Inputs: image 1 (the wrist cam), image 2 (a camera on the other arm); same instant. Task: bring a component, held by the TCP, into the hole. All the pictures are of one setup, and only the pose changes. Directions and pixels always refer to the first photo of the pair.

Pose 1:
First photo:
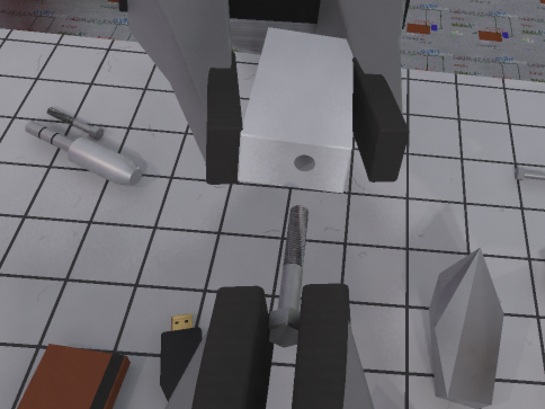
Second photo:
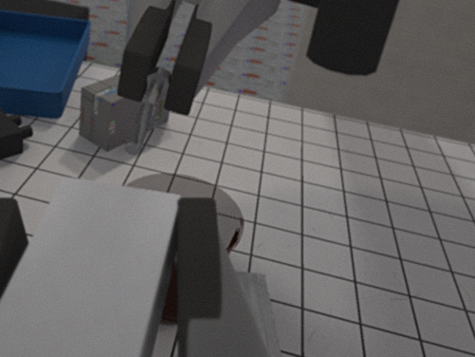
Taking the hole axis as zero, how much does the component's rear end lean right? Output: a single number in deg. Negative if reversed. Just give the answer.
0
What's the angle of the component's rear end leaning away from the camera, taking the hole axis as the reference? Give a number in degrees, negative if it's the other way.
0
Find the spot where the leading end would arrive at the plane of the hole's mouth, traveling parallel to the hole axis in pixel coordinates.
[304, 163]
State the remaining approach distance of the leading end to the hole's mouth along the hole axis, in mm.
17 mm

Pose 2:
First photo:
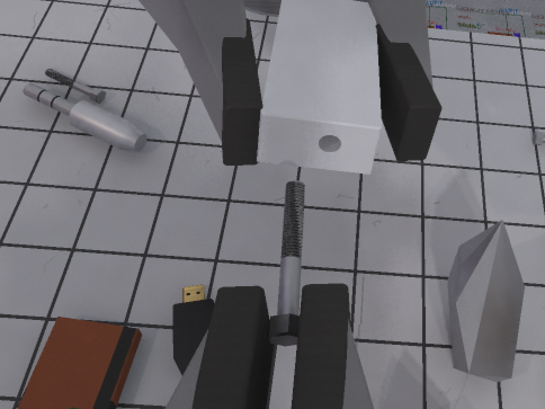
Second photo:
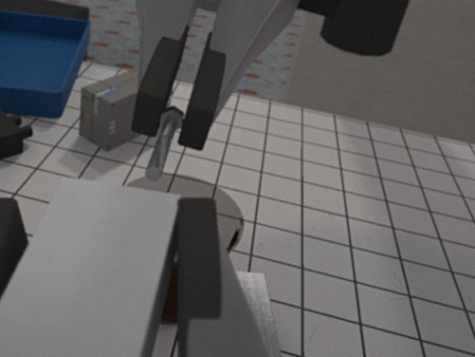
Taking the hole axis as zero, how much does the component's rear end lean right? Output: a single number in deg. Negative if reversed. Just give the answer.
2
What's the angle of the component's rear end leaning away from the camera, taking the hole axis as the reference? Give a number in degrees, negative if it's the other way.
14
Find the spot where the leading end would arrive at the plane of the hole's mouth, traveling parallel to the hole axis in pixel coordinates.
[299, 147]
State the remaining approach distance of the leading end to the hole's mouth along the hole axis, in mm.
11 mm

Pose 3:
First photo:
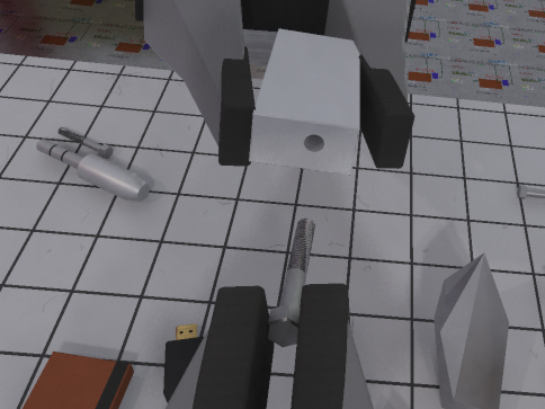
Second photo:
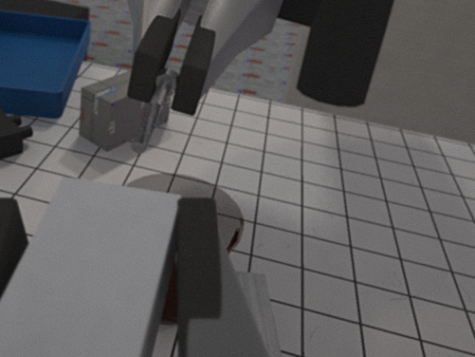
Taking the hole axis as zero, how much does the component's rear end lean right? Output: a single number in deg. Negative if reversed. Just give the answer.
-3
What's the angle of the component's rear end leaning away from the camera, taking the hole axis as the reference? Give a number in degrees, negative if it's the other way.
-3
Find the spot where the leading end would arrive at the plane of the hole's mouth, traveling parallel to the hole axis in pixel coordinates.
[313, 165]
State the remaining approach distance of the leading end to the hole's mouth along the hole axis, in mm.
23 mm

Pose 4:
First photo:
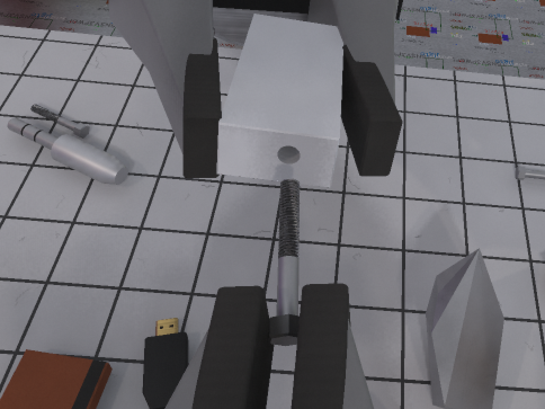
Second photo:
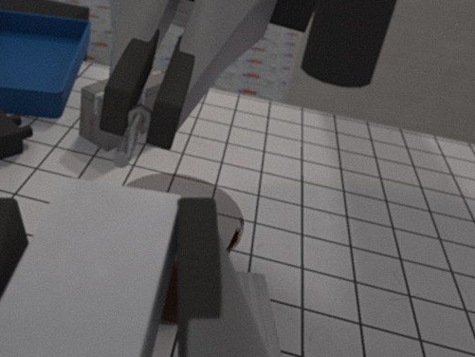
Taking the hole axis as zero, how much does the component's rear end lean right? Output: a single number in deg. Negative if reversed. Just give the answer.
6
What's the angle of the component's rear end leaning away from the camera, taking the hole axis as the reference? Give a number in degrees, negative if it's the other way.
20
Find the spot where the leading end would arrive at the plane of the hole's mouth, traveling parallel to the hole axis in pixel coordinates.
[294, 150]
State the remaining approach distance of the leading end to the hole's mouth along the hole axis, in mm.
11 mm

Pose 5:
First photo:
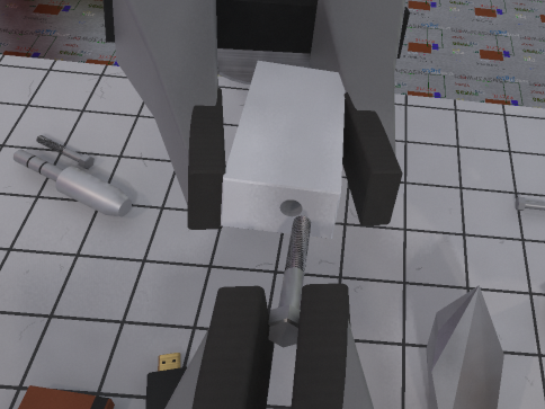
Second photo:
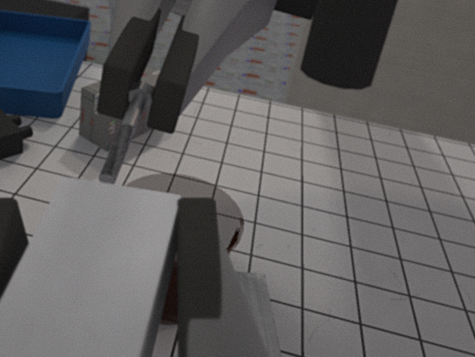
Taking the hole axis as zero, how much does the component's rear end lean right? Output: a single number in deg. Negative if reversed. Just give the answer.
-1
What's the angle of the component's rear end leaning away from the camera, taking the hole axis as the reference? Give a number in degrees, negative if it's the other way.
-5
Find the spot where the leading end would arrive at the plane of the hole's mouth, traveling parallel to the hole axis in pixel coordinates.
[303, 207]
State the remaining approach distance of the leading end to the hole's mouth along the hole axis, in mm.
5 mm

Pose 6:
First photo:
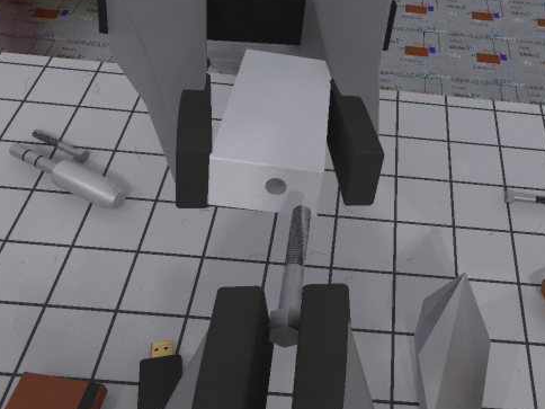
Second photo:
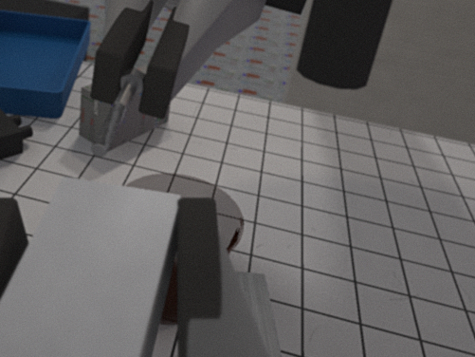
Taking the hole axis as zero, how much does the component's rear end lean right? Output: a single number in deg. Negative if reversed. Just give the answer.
-1
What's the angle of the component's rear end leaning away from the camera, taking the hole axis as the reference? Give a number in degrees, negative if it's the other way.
2
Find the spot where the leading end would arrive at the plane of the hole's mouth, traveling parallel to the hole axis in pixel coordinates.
[305, 179]
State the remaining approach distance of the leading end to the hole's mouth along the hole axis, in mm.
11 mm
